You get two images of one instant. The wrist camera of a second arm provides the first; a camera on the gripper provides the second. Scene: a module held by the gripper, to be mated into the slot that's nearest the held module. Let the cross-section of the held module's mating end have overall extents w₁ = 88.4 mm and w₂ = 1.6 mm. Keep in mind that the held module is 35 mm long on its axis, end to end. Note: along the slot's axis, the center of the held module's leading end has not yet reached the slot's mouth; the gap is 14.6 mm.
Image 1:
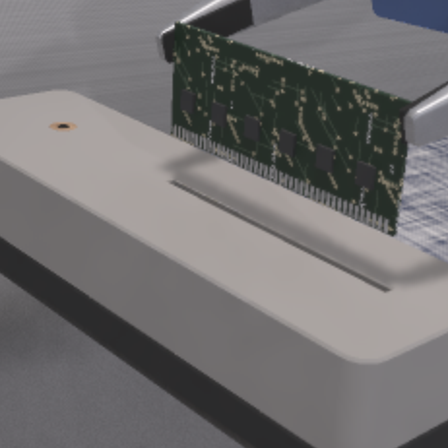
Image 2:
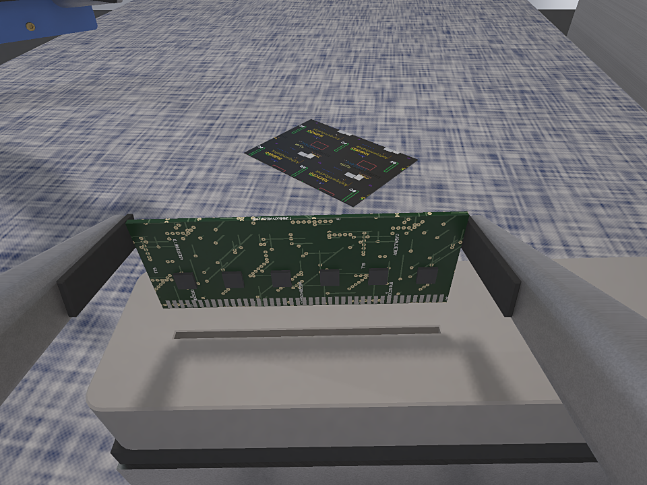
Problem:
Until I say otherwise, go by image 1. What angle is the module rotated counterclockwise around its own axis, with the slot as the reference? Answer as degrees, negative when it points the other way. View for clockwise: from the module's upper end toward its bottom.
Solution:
0
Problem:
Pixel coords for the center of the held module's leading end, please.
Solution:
[272, 180]
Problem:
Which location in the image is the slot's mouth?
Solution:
[268, 229]
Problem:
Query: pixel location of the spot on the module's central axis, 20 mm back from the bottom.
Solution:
[278, 111]
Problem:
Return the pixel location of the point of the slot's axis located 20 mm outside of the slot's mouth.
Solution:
[274, 162]
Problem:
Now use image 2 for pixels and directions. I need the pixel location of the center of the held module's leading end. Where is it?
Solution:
[304, 303]
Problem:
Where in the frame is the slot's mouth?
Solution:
[306, 331]
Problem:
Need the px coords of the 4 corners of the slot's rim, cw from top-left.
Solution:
[179, 331], [436, 326], [437, 332], [176, 337]
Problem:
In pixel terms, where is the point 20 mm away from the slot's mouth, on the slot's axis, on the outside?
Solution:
[303, 292]
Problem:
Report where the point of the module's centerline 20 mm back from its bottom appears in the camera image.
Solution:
[299, 257]
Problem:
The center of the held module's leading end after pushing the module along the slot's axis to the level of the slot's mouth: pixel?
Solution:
[306, 332]
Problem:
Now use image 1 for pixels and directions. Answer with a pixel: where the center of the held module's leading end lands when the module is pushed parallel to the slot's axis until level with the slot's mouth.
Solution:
[269, 229]
